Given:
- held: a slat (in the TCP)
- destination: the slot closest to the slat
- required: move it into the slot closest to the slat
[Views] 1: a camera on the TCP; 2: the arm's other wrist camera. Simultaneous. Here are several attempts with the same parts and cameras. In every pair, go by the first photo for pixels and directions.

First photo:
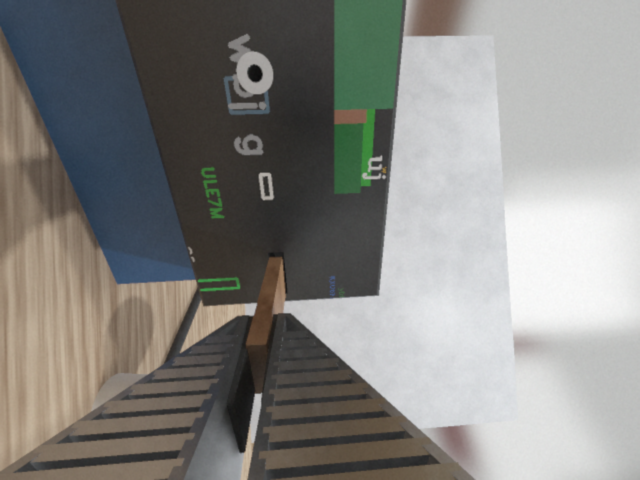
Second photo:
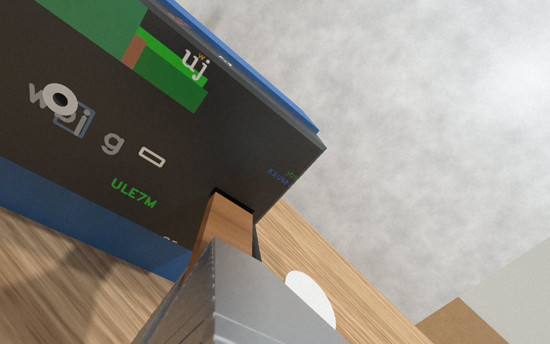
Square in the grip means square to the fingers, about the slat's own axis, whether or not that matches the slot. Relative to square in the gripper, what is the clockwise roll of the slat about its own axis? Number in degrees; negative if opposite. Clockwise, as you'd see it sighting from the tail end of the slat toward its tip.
0.0
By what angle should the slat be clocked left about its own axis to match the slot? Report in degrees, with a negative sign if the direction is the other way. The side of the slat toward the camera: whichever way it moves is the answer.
1.0
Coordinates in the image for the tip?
(277, 277)
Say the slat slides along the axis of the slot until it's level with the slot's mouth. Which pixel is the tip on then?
(278, 274)
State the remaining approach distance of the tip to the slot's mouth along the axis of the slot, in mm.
2.3 mm

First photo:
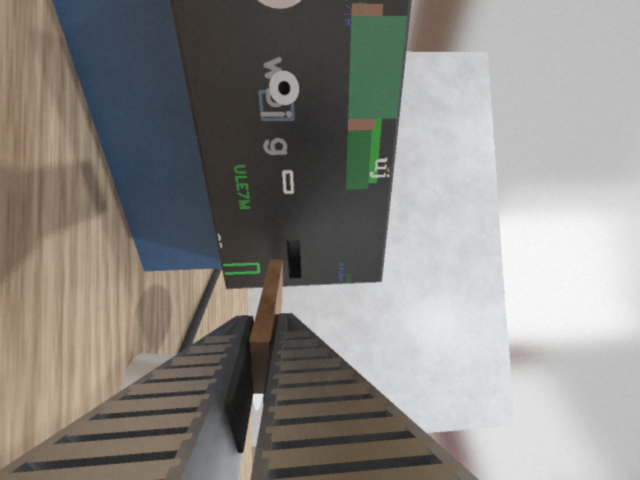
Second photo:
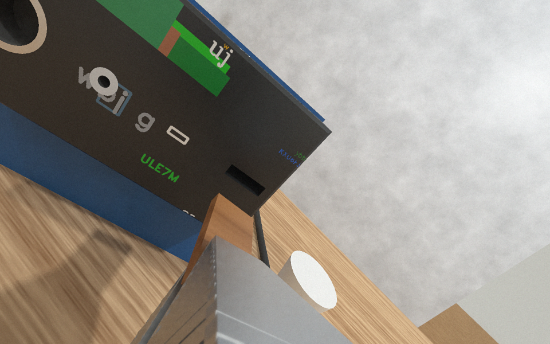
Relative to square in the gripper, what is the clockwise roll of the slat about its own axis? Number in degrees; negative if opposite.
4.1
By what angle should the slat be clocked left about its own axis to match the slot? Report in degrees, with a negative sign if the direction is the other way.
4.1
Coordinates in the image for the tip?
(276, 280)
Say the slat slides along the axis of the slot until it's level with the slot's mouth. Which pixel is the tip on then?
(280, 260)
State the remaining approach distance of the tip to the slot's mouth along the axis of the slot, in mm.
16.2 mm
